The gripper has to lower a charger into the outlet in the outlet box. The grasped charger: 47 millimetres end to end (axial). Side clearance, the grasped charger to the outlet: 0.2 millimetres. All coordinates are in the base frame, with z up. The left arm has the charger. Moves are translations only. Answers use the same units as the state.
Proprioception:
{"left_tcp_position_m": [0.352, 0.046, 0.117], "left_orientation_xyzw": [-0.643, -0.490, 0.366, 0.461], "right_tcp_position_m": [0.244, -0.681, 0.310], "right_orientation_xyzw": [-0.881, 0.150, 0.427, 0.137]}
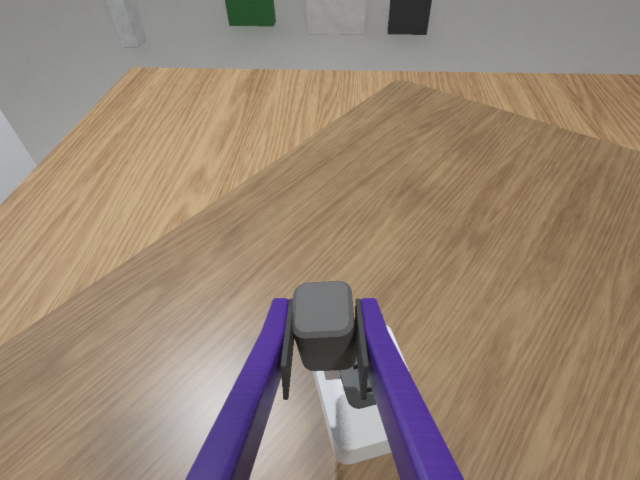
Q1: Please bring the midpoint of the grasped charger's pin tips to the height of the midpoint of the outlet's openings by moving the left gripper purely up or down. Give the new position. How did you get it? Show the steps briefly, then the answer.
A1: Now at [0.352, 0.046, 0.117]
Move by [0.000, 0.000, -0.021]
x: 0.352 + 0.000 = 0.352
y: 0.046 + 0.000 = 0.046
z: 0.117 - 0.021 = 0.096
Final answer: [0.352, 0.046, 0.096]
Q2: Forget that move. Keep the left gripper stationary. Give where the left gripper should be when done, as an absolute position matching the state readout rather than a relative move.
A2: [0.352, 0.046, 0.117]
